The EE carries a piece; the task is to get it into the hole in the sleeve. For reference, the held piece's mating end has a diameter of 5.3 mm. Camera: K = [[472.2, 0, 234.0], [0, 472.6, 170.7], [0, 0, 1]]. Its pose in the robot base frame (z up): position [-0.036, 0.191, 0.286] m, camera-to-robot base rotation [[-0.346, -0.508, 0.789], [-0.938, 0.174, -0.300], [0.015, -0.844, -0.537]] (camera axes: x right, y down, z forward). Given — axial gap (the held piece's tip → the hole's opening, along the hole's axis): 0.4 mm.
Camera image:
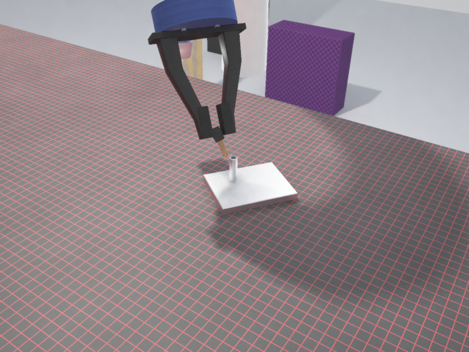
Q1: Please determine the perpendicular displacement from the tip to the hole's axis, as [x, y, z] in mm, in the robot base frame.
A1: [-1.9, -6.9, 0.0]
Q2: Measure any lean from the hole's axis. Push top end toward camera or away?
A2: away
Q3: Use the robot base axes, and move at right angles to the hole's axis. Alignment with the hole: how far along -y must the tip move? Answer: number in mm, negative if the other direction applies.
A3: 7
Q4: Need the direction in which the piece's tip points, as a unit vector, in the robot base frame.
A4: [0.03, -0.33, -0.94]
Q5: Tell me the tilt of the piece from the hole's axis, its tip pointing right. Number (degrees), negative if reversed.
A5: 18
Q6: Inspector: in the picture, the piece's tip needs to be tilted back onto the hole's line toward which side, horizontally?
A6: Left
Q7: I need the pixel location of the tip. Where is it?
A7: [226, 157]
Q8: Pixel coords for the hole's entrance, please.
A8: [233, 157]
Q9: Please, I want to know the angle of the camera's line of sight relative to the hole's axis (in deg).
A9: 59 deg
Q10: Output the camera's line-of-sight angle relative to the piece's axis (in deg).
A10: 53 deg
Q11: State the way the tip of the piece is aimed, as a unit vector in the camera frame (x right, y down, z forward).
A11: [0.29, 0.72, 0.63]
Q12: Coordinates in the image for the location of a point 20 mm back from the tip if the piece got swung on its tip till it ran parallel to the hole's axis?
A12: [226, 140]
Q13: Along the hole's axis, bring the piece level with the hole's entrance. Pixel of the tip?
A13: [226, 157]
